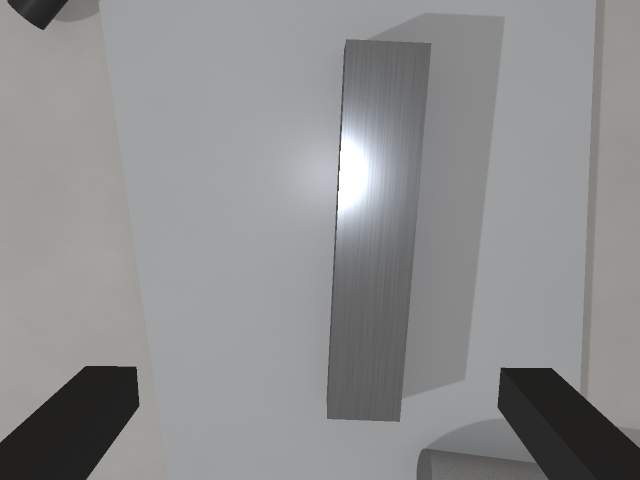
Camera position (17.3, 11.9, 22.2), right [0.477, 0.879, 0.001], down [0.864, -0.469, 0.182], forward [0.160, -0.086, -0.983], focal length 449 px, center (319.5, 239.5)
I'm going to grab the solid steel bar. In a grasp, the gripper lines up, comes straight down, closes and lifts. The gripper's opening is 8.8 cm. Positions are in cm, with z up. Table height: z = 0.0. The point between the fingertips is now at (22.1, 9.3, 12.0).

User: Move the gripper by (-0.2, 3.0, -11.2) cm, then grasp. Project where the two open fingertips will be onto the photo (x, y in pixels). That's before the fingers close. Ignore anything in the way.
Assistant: (280, 239) and (462, 240)

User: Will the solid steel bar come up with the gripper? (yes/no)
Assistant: yes

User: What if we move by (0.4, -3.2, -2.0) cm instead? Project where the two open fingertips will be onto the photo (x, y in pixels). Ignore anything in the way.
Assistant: (81, 410) and (377, 411)

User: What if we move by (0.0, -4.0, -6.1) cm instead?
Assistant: (114, 351) and (341, 352)
